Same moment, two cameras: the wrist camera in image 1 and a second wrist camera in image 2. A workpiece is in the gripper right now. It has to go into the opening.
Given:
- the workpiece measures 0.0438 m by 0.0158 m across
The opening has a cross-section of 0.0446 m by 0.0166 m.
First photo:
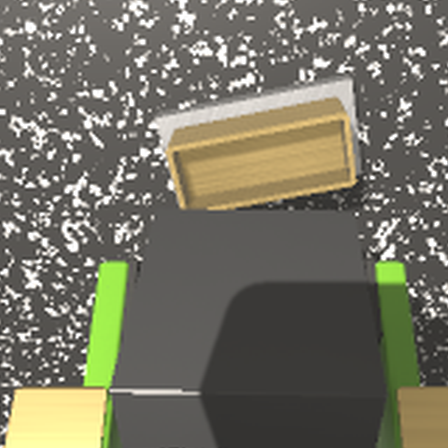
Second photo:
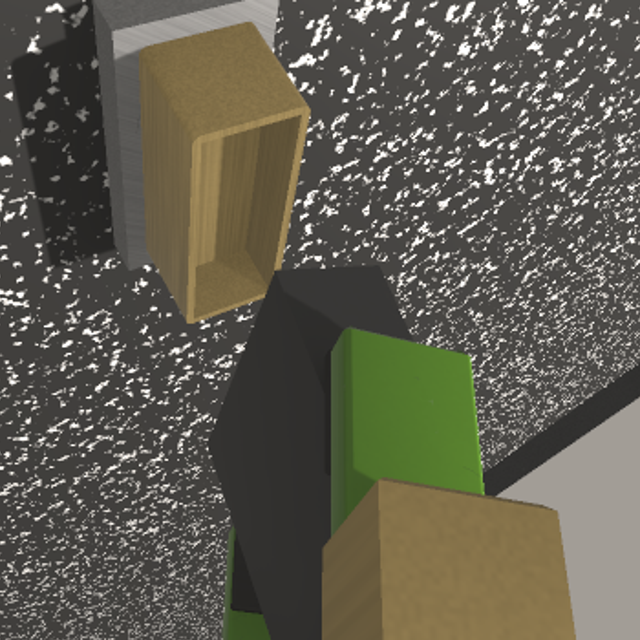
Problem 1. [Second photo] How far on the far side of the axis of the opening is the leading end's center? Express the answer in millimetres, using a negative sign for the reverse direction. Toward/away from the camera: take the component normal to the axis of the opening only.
-6.1
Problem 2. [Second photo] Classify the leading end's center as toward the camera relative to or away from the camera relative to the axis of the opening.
Toward
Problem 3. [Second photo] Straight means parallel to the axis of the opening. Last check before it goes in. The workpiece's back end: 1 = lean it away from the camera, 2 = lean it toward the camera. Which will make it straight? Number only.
1
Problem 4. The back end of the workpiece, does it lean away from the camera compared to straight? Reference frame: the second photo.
No
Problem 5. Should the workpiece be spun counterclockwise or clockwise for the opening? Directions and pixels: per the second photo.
Counterclockwise
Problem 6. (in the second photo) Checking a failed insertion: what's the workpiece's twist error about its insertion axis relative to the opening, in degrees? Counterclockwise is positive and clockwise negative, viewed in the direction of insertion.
-11°
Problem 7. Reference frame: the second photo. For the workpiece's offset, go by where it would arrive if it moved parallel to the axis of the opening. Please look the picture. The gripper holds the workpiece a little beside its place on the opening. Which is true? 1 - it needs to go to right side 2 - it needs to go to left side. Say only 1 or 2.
1
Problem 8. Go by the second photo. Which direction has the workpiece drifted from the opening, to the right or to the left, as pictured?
It has drifted to the left.
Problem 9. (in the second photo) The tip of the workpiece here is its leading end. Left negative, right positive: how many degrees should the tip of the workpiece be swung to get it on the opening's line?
-8°
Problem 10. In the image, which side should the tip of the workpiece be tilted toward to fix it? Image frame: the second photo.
Left
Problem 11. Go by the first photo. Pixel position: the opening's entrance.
(262, 166)
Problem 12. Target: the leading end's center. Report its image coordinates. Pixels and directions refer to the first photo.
(254, 238)
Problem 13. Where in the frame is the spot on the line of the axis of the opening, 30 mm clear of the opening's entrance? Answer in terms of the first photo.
(264, 210)
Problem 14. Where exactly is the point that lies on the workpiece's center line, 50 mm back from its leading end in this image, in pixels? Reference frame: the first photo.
(248, 409)
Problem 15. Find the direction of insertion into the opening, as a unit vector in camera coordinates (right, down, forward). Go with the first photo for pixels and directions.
[0.00, -0.51, 0.86]
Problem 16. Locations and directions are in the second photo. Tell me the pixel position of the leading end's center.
(283, 363)
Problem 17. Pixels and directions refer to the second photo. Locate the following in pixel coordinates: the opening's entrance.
(241, 228)
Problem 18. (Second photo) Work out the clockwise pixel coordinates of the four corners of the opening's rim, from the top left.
(201, 143), (301, 114), (270, 291), (193, 318)
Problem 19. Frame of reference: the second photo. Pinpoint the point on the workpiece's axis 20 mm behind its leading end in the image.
(325, 473)
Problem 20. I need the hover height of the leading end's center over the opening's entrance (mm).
27.9 mm
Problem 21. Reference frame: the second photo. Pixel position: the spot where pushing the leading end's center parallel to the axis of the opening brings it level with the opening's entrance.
(203, 227)
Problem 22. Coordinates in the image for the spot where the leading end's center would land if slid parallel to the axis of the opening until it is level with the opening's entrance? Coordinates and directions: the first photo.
(254, 195)
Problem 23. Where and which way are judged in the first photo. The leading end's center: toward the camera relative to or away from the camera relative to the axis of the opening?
Away
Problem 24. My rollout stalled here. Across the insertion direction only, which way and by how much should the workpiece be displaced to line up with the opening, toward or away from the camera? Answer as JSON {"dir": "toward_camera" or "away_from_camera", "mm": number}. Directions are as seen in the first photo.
{"dir": "toward_camera", "mm": 7.7}
